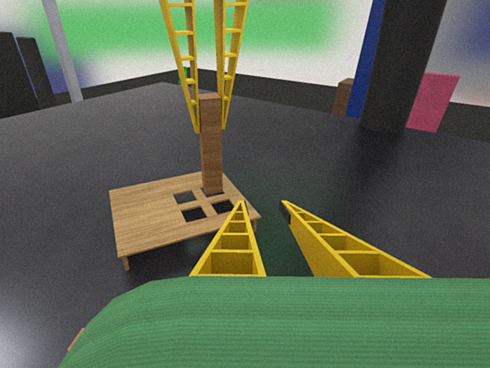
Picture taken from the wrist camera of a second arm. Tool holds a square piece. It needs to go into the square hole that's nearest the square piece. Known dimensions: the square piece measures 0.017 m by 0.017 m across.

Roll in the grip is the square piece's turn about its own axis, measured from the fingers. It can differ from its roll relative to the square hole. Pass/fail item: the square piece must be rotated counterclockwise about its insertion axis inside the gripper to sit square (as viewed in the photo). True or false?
True
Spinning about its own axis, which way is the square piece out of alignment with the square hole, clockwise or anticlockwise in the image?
It's out clockwise.
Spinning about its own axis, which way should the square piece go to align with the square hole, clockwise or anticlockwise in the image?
It should go anticlockwise.
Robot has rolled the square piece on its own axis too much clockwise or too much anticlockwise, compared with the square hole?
clockwise
